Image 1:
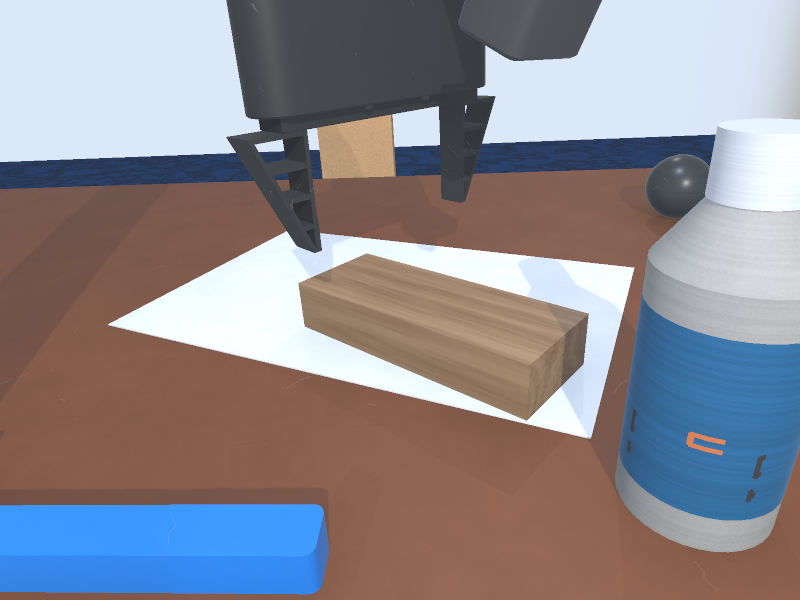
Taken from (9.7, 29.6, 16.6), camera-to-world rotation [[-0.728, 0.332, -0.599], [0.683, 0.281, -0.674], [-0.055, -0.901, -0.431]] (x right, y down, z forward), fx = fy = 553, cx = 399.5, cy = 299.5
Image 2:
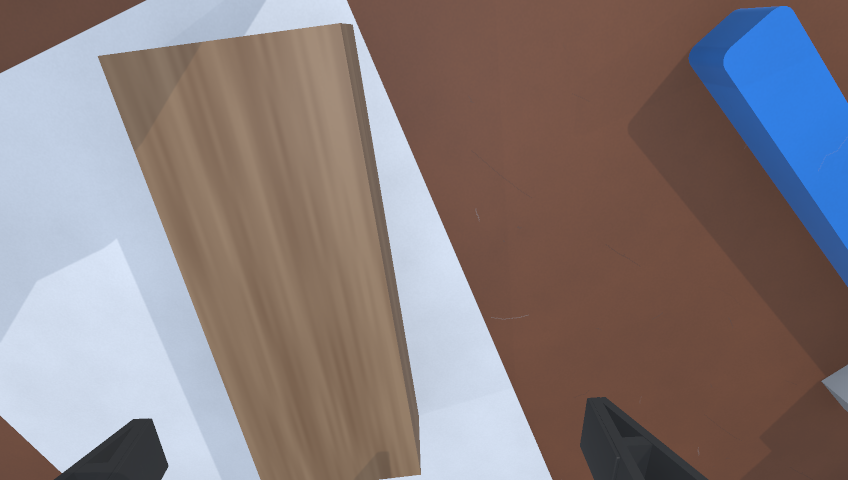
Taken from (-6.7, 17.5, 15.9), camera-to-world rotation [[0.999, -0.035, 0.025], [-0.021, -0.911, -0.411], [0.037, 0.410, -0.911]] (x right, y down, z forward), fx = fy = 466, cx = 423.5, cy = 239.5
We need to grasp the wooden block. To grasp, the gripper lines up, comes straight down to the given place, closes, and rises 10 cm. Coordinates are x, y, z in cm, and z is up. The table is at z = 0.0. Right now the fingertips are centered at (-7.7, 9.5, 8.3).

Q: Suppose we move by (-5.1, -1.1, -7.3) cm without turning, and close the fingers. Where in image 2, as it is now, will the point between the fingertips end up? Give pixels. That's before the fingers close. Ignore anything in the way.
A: (250, 303)

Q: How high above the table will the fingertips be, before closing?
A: 1.0 cm

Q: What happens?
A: A finger hits the wooden block on the way in.

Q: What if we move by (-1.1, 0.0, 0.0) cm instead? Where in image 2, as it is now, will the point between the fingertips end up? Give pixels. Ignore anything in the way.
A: (324, 434)

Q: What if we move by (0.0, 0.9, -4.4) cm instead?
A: (381, 294)

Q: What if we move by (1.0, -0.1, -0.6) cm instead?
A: (419, 414)

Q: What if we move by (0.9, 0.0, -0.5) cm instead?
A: (414, 412)

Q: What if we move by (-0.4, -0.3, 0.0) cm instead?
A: (356, 442)

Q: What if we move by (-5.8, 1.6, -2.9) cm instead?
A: (154, 308)
